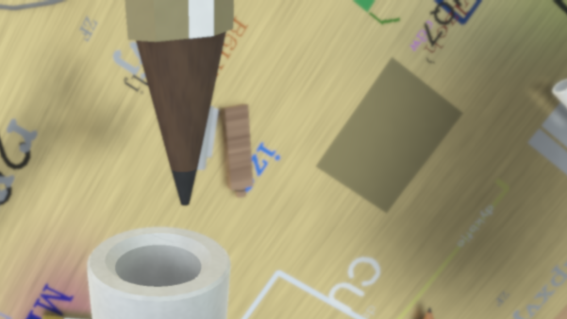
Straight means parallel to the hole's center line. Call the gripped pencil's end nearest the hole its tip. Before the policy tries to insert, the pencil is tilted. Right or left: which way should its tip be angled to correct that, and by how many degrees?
Left, 2 degrees
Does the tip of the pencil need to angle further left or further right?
Further left
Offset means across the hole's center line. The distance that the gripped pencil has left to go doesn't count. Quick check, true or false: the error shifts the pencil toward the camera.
True
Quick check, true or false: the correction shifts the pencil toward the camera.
False
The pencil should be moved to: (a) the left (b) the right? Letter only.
a
